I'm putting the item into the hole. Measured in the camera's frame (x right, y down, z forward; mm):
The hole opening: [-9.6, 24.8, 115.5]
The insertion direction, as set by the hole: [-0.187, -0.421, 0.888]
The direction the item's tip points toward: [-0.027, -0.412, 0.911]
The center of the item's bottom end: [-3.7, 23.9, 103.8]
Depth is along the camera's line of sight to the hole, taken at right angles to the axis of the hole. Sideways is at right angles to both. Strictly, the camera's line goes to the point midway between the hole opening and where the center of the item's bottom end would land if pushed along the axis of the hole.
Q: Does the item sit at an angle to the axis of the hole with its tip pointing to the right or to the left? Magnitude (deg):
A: 8.9° right
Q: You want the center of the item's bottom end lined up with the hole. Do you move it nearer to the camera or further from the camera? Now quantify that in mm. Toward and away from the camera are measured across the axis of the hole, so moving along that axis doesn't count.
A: 5.3 mm further
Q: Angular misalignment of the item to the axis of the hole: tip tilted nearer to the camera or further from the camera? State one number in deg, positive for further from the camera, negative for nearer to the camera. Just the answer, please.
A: 2.4
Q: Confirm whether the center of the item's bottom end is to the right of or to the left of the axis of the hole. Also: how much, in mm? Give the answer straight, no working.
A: 4.7 mm right
